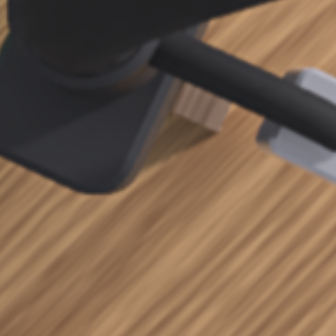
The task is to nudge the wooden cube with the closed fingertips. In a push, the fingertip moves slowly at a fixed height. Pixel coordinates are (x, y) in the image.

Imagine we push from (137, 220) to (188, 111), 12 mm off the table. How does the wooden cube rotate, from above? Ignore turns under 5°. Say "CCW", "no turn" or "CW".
CW
